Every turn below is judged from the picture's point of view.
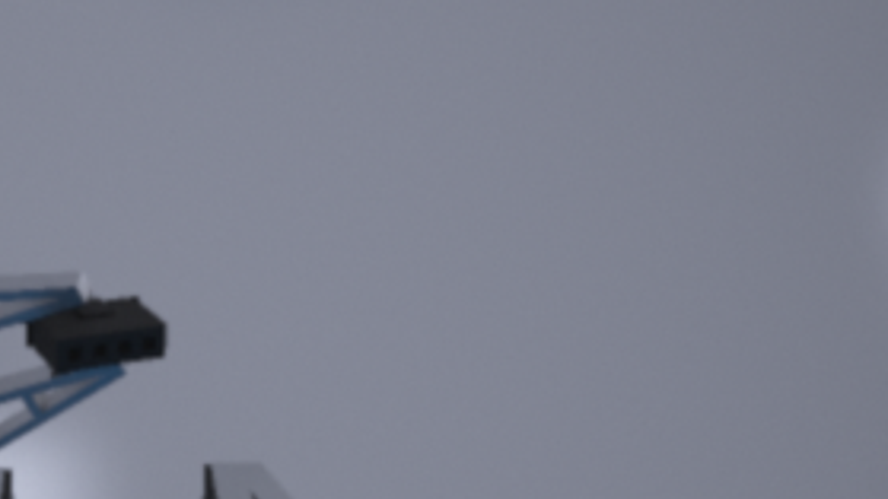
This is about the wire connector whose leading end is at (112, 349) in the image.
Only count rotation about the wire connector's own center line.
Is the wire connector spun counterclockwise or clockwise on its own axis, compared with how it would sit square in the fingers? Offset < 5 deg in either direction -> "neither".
Clockwise
